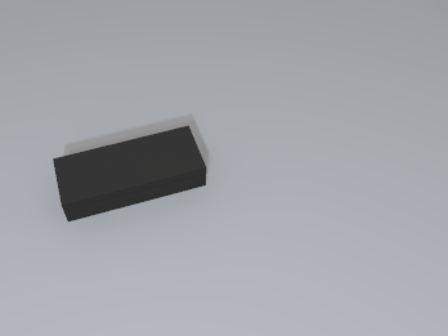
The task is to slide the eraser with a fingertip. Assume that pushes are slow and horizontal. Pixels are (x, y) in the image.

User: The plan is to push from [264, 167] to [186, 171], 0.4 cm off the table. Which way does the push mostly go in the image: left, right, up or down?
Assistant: left

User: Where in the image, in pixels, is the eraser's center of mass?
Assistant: [130, 172]

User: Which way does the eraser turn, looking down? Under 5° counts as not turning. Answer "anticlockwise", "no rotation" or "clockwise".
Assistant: no rotation
